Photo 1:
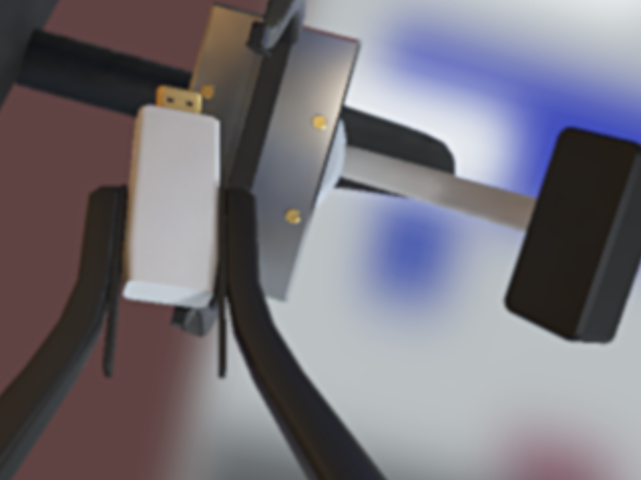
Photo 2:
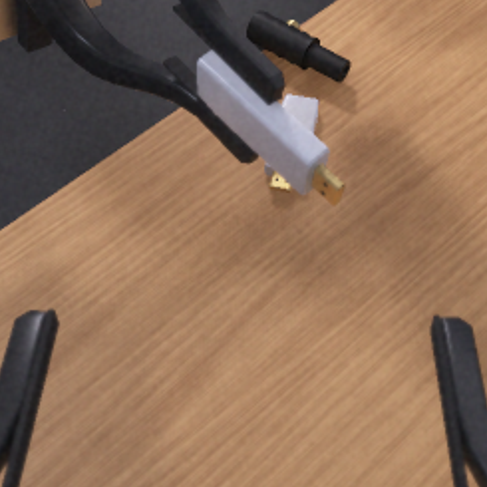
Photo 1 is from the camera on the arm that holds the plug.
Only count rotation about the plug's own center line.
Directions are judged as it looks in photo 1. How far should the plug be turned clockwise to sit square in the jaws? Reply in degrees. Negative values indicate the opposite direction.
-14

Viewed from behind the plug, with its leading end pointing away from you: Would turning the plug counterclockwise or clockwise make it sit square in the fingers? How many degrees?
14° counterclockwise

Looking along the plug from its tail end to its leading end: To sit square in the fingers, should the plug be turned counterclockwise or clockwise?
counterclockwise
